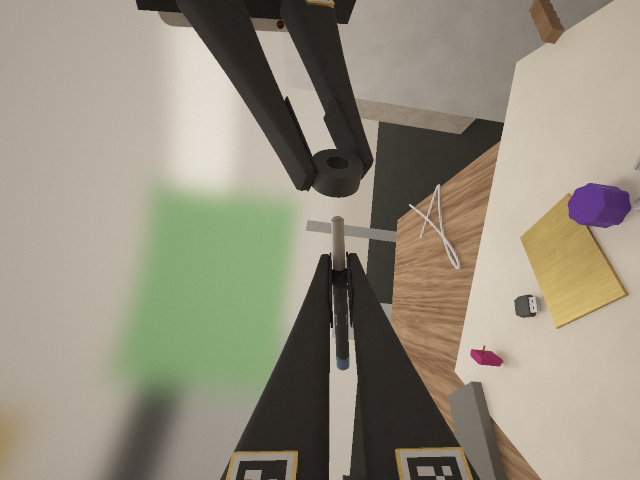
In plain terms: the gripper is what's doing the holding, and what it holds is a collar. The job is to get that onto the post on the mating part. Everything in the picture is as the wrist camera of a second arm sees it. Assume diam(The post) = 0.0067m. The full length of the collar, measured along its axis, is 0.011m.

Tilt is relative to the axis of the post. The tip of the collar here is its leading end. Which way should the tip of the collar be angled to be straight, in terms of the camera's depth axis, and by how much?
Toward the camera, 20°

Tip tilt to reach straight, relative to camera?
20° toward the camera.

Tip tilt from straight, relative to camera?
20° away from the camera.

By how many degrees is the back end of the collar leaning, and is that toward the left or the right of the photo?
9°, toward the right.

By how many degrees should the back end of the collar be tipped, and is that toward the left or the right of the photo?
9°, toward the left.

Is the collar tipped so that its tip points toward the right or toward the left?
Its tip points toward the left.

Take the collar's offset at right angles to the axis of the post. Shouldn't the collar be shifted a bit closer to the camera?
No

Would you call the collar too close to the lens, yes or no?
Yes

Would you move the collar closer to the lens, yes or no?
No
